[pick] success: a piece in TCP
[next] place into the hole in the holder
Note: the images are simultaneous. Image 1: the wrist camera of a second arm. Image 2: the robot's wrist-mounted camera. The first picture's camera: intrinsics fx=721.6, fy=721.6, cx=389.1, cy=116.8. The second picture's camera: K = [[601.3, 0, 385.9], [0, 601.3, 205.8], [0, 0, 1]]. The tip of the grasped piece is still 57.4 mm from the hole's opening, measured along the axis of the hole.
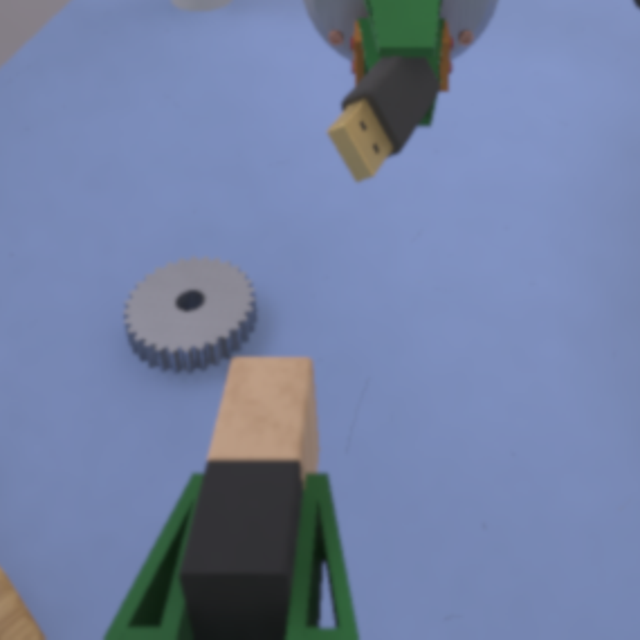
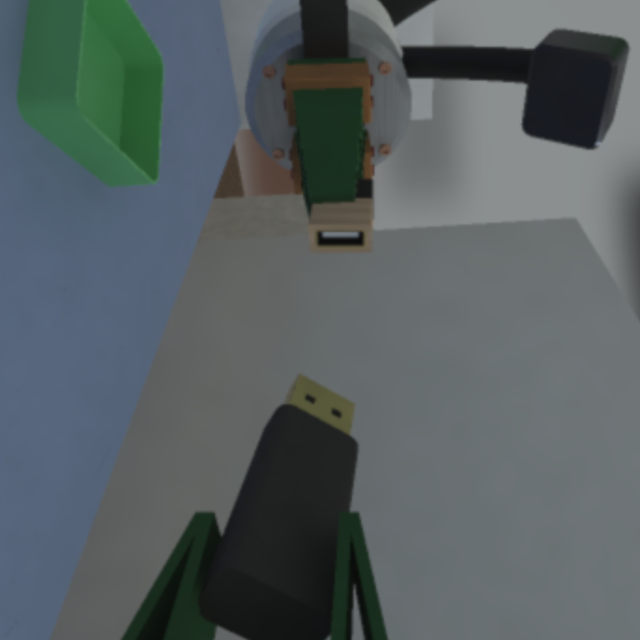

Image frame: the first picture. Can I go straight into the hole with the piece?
No. Tilt the piece's tail end 18° to the left, pivoting on its tip. Roll it 30° anticlockwise, as seen from its tail end. Move the piece 6 mm to the left and 1 mm away from the viewer. Then slide it straight in.
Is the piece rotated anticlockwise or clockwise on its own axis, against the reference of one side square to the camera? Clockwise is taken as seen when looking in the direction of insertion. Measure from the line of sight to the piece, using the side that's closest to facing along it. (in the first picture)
anticlockwise
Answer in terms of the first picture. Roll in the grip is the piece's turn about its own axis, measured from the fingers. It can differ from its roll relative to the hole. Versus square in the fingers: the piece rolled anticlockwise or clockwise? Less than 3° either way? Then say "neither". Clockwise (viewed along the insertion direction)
clockwise
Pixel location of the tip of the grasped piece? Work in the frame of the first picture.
(350, 154)
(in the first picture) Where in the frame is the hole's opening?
(277, 407)
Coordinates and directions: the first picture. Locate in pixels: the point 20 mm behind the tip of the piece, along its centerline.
(383, 111)
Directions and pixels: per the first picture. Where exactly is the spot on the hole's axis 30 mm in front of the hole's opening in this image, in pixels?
(303, 248)
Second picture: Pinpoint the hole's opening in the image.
(340, 238)
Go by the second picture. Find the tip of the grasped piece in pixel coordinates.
(322, 397)
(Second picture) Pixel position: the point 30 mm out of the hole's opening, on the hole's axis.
(332, 316)
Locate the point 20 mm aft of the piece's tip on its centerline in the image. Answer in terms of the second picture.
(302, 471)
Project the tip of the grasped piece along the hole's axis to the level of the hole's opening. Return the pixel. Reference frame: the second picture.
(341, 220)
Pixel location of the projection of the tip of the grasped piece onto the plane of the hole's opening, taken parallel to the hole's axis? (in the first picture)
(327, 405)
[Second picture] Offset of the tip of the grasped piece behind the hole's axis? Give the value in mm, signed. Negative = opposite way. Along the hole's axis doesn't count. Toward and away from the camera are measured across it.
-6
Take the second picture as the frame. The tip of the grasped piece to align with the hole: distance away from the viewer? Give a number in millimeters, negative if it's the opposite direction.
6
